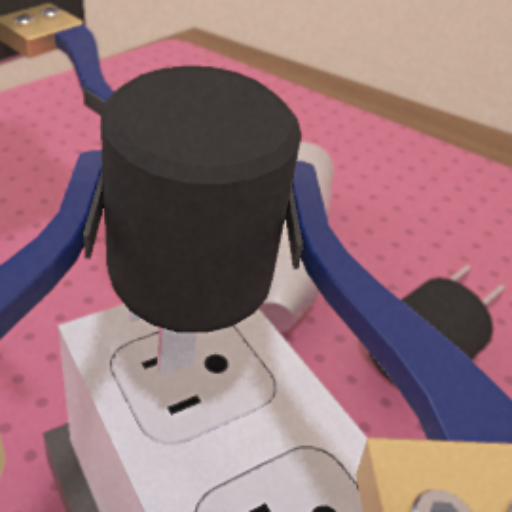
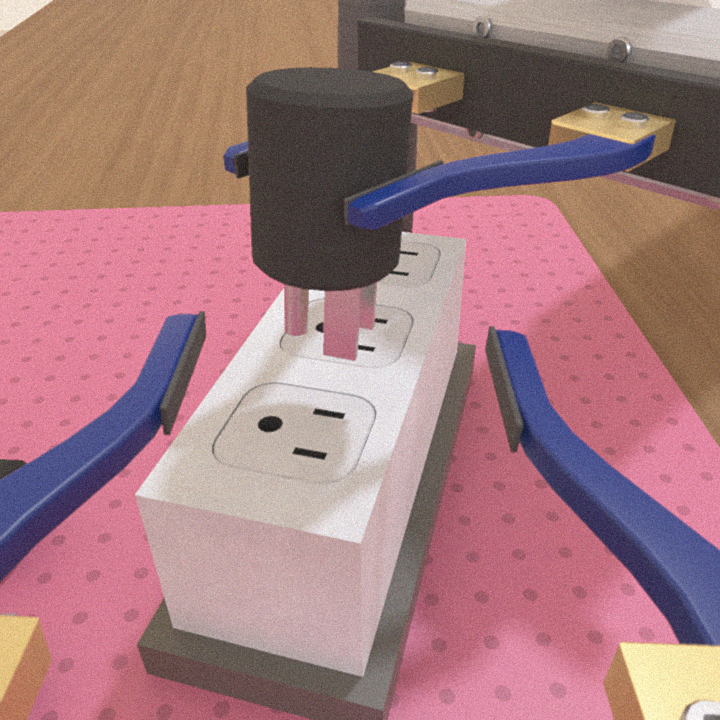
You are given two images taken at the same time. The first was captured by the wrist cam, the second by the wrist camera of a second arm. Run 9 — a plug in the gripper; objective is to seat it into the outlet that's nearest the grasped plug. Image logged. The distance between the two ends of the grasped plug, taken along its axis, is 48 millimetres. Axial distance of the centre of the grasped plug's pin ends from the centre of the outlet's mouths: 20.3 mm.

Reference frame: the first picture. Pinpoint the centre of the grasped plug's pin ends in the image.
[185, 330]
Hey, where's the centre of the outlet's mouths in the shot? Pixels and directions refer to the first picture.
[192, 373]
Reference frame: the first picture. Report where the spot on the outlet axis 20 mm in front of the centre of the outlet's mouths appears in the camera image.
[196, 304]
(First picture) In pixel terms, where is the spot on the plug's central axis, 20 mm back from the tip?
[191, 254]
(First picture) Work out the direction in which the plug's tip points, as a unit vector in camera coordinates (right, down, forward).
[-0.07, 0.77, 0.64]
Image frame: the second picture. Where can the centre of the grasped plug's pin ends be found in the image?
[324, 337]
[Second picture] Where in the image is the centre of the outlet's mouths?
[296, 428]
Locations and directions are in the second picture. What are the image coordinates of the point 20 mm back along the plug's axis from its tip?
[326, 241]
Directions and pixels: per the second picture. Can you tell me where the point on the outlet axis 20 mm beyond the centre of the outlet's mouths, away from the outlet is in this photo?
[289, 350]
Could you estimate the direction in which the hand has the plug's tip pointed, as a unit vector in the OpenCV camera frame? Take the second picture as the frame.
[-0.05, 0.86, 0.51]
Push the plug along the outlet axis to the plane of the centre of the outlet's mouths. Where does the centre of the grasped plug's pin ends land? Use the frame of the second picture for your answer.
[328, 416]
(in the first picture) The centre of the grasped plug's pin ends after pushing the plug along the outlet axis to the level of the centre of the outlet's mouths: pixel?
[181, 402]
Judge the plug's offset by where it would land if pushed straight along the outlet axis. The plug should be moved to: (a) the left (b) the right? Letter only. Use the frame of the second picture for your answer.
a
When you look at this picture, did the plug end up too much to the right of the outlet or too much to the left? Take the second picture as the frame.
right
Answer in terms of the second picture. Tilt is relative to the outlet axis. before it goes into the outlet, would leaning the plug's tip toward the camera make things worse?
yes
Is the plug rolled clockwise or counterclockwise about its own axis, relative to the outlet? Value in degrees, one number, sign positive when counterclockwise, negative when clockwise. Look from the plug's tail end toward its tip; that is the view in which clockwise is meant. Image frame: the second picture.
0
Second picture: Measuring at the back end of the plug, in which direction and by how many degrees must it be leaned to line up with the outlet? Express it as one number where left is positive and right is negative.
+4°
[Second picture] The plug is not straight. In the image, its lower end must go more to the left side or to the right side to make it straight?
right
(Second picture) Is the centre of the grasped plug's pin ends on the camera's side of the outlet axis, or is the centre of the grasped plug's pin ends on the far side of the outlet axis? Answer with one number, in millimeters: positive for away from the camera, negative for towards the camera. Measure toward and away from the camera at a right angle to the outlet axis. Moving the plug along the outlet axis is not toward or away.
3.2
